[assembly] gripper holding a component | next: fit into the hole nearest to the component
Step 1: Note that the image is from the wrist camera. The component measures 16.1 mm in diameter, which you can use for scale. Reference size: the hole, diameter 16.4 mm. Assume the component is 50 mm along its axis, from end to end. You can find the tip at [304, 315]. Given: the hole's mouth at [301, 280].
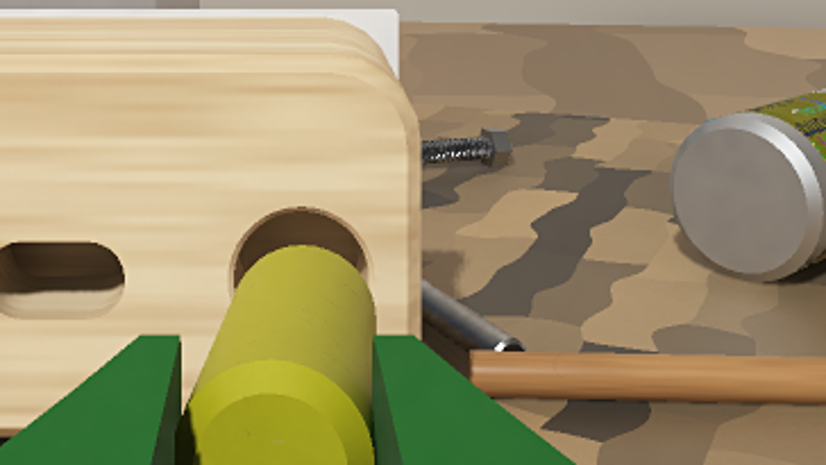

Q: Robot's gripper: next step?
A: Tilt the component's back end 4° right and 4° farther from the camera, pivoting on its tip. Then push it straight in.
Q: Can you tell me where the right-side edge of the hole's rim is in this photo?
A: [369, 276]
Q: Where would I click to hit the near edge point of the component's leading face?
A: [301, 260]
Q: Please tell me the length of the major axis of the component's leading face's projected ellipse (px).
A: 111
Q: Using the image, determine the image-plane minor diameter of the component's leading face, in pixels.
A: 107
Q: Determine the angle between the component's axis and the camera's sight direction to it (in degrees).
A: 14
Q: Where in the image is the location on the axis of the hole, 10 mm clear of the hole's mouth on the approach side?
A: [302, 306]
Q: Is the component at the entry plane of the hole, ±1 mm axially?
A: No
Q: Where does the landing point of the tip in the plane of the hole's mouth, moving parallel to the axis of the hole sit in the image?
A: [302, 280]
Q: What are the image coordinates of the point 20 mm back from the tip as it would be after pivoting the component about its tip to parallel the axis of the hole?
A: [308, 380]
